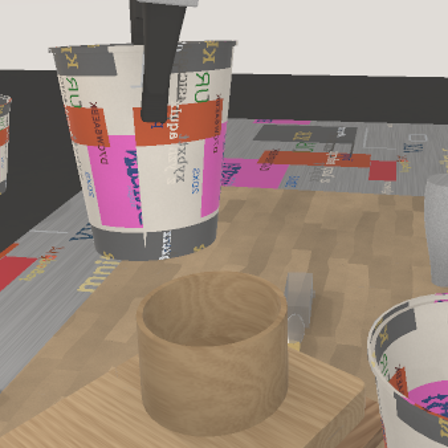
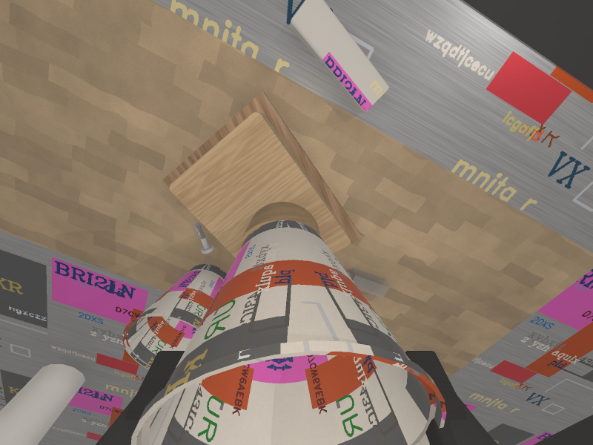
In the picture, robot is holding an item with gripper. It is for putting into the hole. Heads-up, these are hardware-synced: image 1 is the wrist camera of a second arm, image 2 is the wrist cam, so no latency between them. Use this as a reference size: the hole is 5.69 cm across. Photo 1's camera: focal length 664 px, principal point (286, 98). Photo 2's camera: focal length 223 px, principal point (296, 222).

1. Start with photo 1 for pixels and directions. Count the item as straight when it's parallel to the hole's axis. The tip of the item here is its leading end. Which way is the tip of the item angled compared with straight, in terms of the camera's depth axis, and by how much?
Toward the camera, 7°
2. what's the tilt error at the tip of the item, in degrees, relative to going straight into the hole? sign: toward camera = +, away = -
+7°
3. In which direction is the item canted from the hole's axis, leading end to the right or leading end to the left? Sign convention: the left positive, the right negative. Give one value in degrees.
0
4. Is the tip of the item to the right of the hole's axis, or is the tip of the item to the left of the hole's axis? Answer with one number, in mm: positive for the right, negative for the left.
-21.1
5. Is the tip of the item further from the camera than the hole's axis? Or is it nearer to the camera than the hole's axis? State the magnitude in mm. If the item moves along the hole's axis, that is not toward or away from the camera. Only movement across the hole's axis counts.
Further, 4.2 mm
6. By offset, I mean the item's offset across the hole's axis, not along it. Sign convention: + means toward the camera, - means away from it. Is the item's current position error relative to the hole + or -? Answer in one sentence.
The error is -.
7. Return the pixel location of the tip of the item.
(156, 240)
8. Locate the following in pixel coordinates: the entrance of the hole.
(212, 306)
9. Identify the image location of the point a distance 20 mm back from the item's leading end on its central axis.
(153, 192)
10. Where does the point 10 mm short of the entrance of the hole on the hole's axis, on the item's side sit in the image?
(211, 284)
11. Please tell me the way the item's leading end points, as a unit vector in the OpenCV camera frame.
[0.03, 0.99, 0.10]
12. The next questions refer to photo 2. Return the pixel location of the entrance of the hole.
(279, 259)
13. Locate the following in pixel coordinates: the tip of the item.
(284, 259)
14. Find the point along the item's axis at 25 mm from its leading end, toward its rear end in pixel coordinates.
(286, 290)
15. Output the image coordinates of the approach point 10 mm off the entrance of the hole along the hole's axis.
(277, 268)
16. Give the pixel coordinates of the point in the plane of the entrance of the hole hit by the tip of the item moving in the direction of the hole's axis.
(287, 234)
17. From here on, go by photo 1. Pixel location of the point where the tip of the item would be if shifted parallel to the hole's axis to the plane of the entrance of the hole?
(160, 306)
